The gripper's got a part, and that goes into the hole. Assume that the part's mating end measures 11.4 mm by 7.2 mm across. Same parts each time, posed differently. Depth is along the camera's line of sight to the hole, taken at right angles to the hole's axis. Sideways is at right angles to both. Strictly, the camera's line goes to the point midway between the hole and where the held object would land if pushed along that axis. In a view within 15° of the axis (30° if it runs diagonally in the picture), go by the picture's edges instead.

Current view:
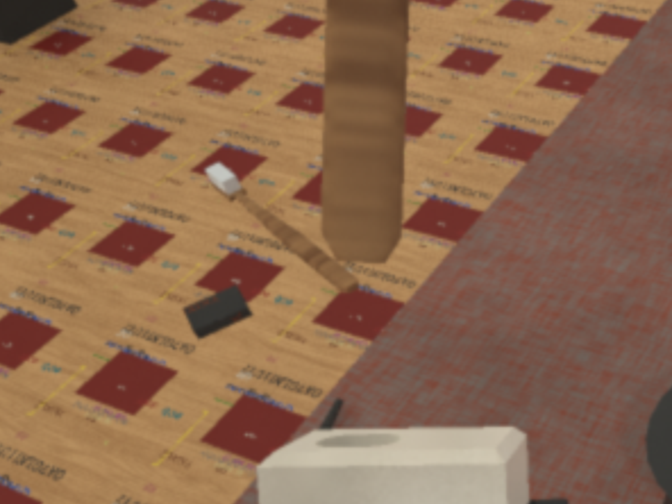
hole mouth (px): (359, 440)
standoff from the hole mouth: 27.0 mm

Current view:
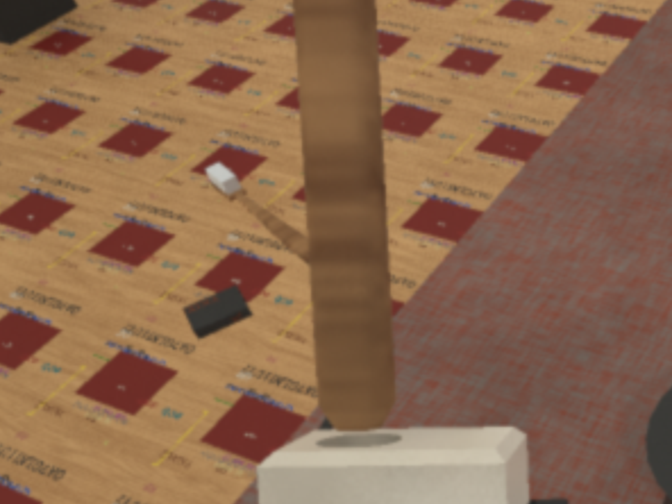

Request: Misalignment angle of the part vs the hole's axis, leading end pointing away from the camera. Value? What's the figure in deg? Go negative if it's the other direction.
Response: 0.0
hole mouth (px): (359, 440)
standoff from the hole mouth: 1.9 mm

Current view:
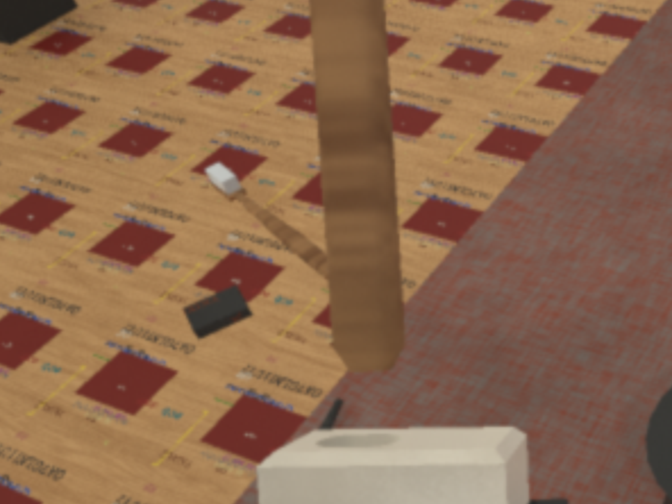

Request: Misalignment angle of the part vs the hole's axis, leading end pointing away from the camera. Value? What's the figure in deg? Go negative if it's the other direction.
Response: -2.2
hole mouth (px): (359, 440)
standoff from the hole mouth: 9.5 mm

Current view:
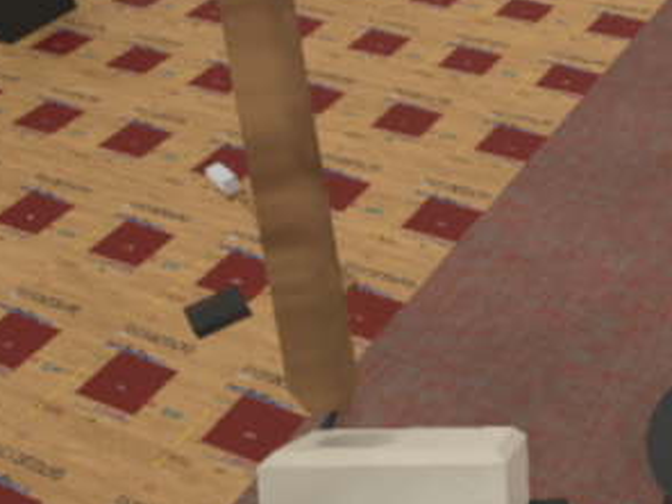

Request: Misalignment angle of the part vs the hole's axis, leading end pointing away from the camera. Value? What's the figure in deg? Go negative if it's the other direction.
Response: -2.8
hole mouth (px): (359, 440)
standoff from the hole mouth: 4.2 mm

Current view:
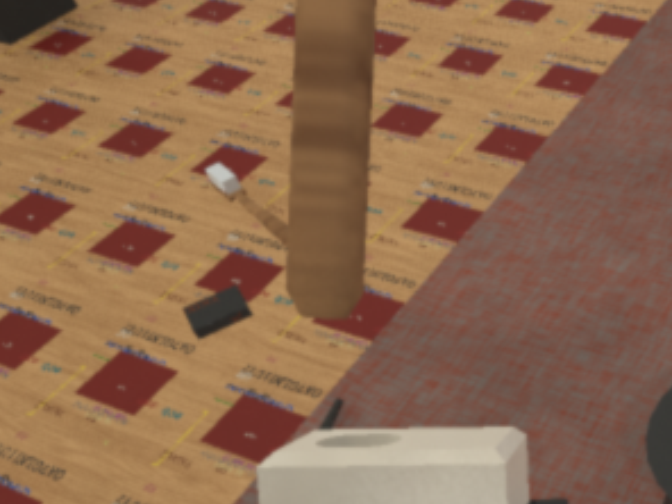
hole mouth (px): (359, 440)
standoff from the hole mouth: 18.5 mm

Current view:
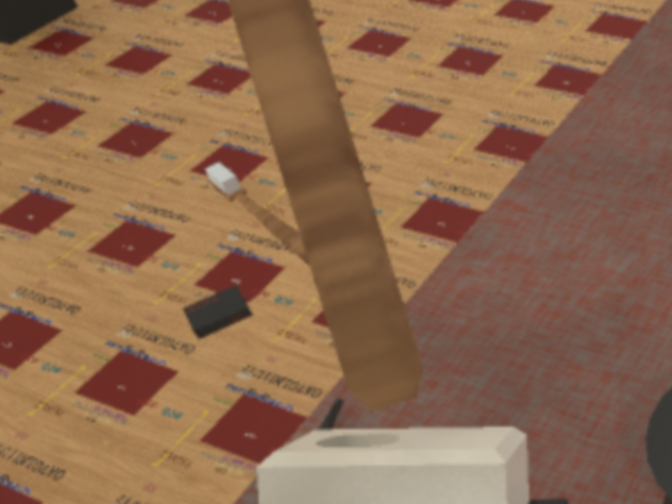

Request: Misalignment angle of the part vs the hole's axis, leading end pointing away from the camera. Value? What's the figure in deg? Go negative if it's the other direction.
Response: -11.0
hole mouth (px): (359, 440)
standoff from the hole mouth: 5.6 mm

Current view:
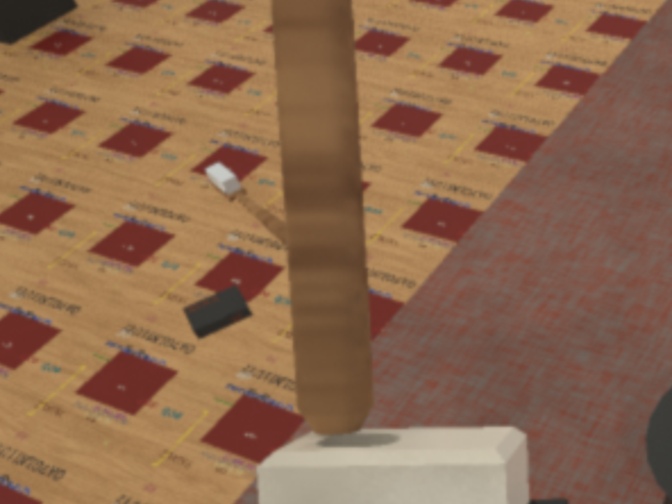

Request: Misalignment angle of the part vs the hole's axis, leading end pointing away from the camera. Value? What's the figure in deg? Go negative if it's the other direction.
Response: 0.0
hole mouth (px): (359, 440)
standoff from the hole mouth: 1.0 mm
